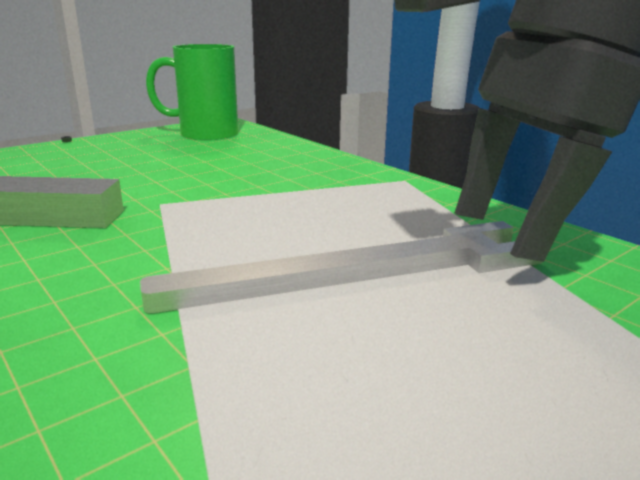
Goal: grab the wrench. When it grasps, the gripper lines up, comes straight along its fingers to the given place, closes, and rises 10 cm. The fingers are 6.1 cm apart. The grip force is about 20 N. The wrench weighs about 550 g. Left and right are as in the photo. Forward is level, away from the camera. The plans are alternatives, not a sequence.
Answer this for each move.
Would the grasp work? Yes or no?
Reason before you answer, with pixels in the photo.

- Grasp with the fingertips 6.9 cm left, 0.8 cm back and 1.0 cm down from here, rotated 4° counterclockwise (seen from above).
Open fingertips: (365, 235) and (408, 275)
Their height above the table: 1.0 cm
Way in: clear.
The fingers overlap it by 0.5 cm from their tips.
Width at the pads: 2.0 cm
Once gripped, the pads press on it head-on.
Weight: about 550 g
Center of mass: (369, 263)
The pads can hold that.
Answer: Yes

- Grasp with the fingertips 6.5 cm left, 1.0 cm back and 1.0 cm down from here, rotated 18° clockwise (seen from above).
Open fingertips: (398, 278) and (389, 235)
Their height above the table: 1.0 cm
Way in: clear.
The fingers overlap it by 0.5 cm from their tips.
They meet a corner or a slope.
That's too steep for friction to hold.
Answer: No

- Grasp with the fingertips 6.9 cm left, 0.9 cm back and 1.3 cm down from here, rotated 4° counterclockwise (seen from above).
Open fingertips: (365, 239) and (408, 280)
Their height above the table: 0.8 cm
Way in: clear.
The fingers overlap it by 0.7 cm from their tips.
Width at the pads: 2.0 cm
Once gripped, the pads press on it head-on.
Weight: about 550 g
Center of mass: (369, 263)
The pads can hold that.
Answer: Yes
